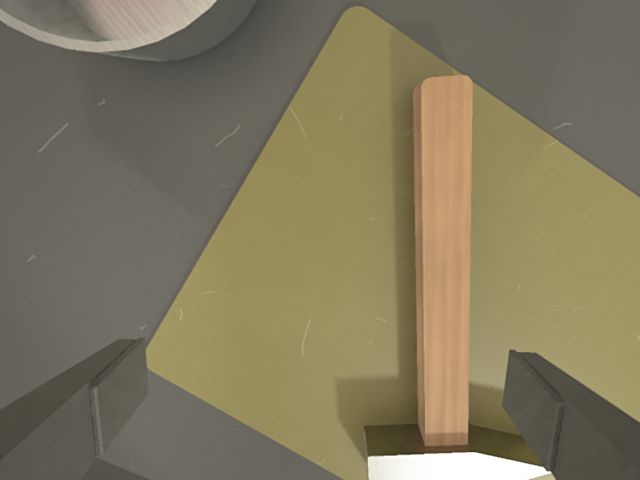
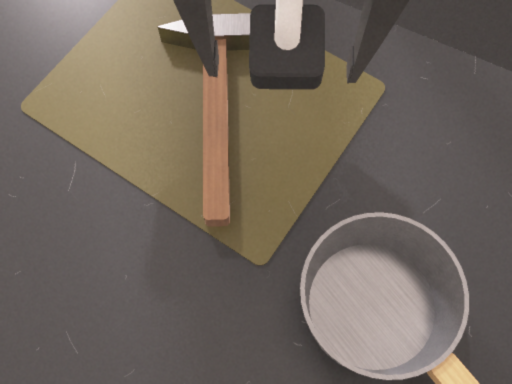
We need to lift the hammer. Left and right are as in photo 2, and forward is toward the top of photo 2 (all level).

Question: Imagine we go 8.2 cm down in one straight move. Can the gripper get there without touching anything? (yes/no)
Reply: yes
